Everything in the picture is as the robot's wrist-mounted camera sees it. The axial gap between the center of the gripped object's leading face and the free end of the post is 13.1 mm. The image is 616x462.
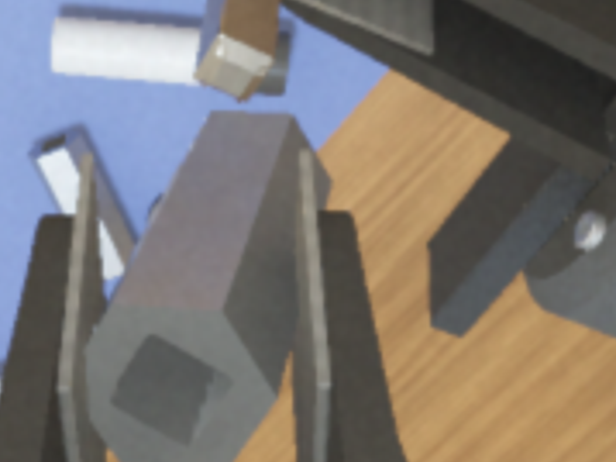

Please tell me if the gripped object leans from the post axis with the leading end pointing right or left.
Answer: right

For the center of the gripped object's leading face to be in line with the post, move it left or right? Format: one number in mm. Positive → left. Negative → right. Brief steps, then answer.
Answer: Leading end at (252, 176), post at (232, 78)
Gap along the axis ≈ 13.1 mm
Pushed straight on, it lands at (263, 90)
Its miss has a component of 32.2 px right
Scale that way ≈ 10.08 px/mm
Offset = 32.2 / 10.08 = 3.2 mm
Answer: 3.2

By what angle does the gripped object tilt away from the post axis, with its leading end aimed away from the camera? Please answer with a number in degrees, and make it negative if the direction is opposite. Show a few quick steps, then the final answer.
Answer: If it were straight, the gripped object would be seen about 41° from end-on
It's seen about 24° from end-on
Its back end leans 41 - 24 = 17° closer to the camera, so its leading end points farther from the camera
Answer: 17

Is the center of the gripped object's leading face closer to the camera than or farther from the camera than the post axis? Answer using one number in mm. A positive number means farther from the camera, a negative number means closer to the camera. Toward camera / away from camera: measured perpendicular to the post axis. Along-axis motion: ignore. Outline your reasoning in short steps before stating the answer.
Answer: Leading end at (252, 176), post at (232, 78)
Gap along the axis ≈ 13.1 mm
Pushed straight on, it lands at (263, 90)
Its miss has a component of 8.0 px farther from the camera
Scale that way ≈ 8.08 px/mm
Offset = 8.0 / 8.08 = 1.0 mm
Answer: 1.0

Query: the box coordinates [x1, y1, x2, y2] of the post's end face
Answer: [197, 48, 267, 106]

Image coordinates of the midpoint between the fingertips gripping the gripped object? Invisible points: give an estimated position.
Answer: (198, 268)

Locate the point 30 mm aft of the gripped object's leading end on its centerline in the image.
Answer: (192, 331)

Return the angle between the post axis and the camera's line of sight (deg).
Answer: 37 degrees

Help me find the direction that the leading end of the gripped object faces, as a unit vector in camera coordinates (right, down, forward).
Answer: [0.18, -0.43, 0.88]

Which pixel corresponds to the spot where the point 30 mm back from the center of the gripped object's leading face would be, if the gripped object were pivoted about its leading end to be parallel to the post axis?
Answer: (223, 430)
